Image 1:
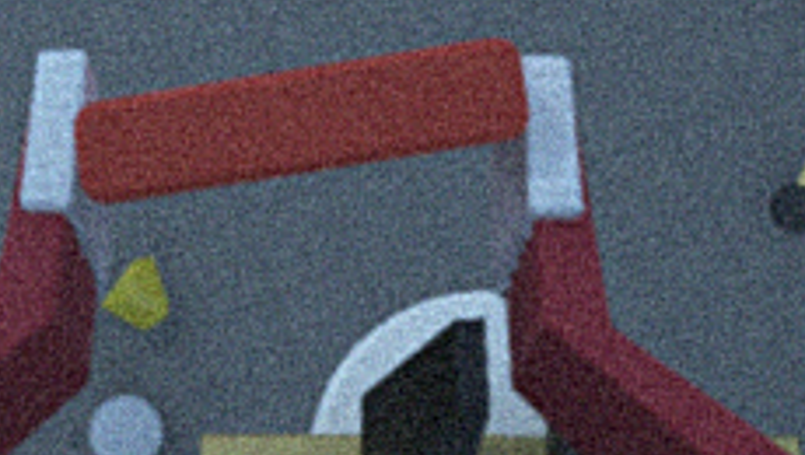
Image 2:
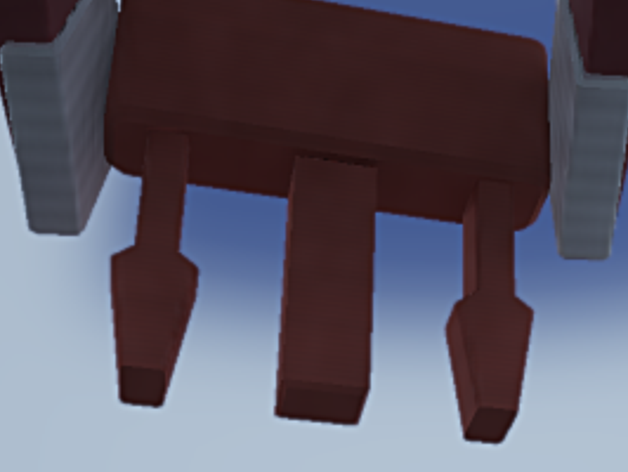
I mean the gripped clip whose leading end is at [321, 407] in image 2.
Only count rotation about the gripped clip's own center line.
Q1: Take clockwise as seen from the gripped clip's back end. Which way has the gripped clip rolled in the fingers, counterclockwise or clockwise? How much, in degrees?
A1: 9.8° counterclockwise

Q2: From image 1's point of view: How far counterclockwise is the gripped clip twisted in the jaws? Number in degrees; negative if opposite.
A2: 9.8

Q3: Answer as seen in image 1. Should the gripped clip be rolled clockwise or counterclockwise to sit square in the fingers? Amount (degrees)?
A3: 9.8° clockwise

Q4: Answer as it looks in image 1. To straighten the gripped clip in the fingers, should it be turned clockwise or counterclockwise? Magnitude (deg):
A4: 9.8° clockwise
